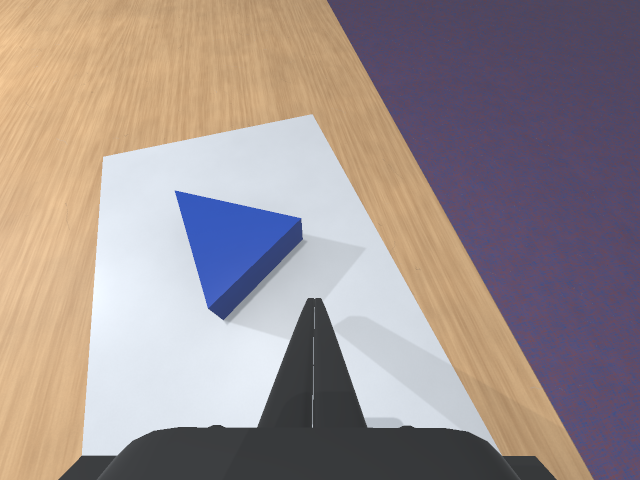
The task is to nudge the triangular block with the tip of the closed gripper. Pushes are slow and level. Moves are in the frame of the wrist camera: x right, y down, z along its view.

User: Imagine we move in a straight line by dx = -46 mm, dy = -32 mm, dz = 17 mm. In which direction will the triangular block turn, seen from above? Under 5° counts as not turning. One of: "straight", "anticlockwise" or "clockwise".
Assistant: straight

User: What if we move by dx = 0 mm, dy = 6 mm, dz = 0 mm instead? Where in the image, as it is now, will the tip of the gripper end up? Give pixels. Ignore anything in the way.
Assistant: (314, 317)

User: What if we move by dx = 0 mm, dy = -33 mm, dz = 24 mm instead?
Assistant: (315, 252)
